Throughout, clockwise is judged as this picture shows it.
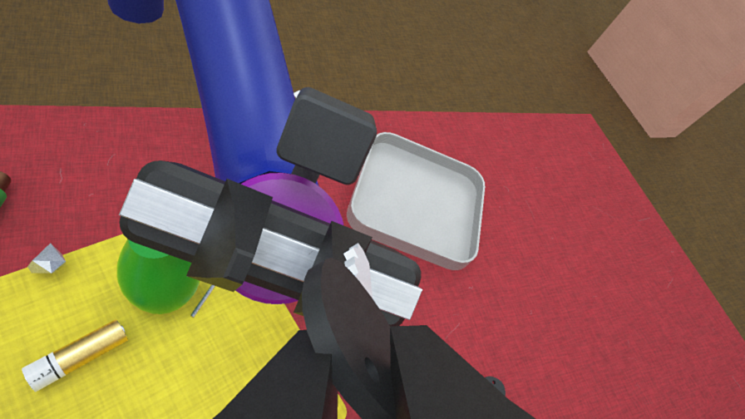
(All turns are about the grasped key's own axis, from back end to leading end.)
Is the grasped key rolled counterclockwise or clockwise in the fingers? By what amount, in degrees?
Counterclockwise, 31 deg
